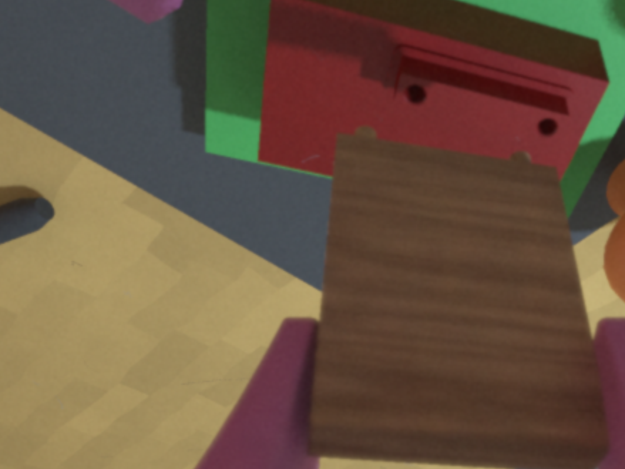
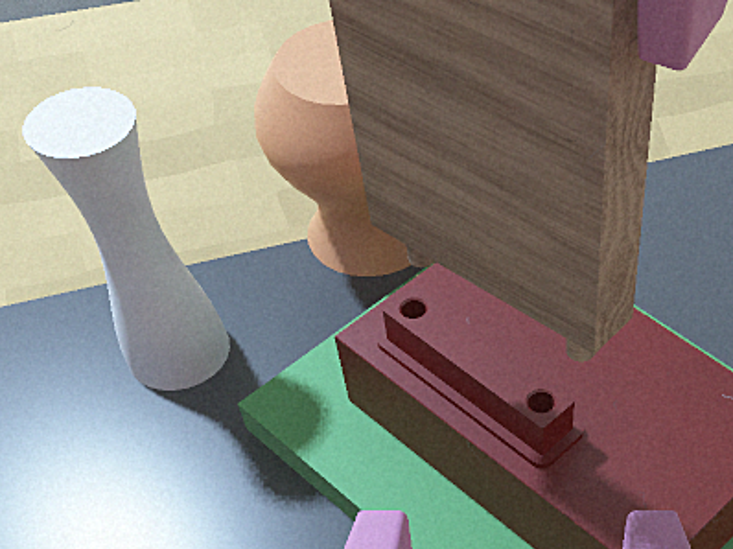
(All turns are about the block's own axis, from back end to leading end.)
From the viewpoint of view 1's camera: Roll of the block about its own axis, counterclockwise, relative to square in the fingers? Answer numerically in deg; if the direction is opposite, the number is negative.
-13

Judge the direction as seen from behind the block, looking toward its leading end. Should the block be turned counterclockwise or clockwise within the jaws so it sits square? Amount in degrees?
Counterclockwise, 13°

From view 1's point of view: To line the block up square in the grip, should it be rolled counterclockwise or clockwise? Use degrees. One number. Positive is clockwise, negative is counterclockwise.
-13

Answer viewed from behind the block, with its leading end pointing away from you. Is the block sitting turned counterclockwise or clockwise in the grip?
Clockwise
